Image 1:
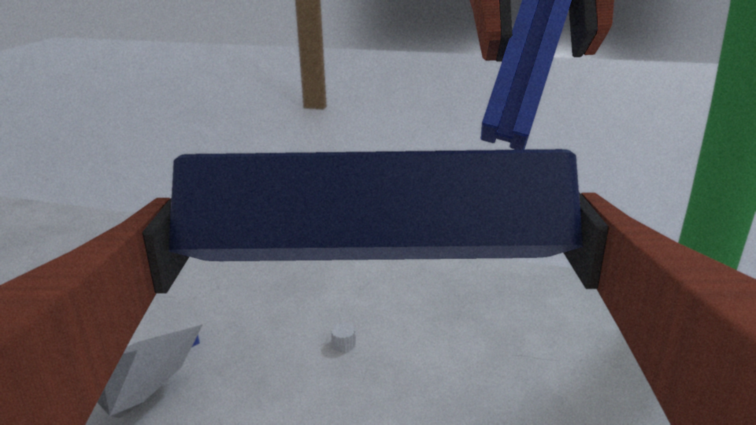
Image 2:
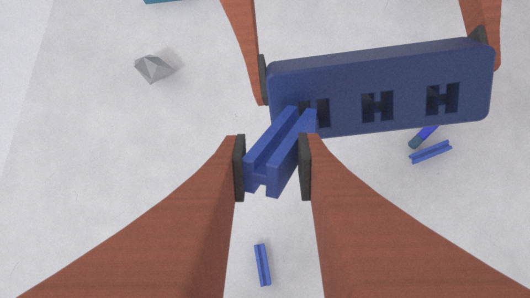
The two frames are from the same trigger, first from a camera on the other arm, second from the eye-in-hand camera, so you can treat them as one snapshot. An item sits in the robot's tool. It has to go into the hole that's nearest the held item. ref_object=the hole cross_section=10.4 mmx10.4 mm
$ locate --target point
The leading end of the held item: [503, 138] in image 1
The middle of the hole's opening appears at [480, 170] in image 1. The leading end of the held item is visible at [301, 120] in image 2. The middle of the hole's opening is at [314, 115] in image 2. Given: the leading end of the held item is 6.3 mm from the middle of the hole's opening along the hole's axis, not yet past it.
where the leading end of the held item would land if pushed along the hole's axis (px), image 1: [504, 168]
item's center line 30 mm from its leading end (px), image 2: [270, 164]
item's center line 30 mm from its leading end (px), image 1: [543, 12]
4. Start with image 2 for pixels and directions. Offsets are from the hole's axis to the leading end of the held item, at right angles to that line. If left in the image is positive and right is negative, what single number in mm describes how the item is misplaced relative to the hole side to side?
+4.6 mm
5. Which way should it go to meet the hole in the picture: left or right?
Right
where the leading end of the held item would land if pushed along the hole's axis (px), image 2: [300, 113]
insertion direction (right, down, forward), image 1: [0.01, 0.98, -0.17]
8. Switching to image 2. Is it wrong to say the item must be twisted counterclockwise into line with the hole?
No
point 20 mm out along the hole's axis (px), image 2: [321, 139]
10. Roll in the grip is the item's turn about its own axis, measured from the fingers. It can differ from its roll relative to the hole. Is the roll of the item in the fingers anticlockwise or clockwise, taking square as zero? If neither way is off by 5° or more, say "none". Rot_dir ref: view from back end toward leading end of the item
none
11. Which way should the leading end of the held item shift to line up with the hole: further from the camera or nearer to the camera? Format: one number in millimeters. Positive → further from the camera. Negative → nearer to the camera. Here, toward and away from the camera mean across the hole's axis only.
+1.9
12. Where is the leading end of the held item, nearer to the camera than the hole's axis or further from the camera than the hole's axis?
nearer
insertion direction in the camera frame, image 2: [0.02, -0.42, 0.91]
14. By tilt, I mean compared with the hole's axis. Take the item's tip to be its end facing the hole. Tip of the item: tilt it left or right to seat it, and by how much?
Left by 20°
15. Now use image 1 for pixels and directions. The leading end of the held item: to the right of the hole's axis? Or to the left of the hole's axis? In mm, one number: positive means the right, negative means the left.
+5.0
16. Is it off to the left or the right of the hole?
right
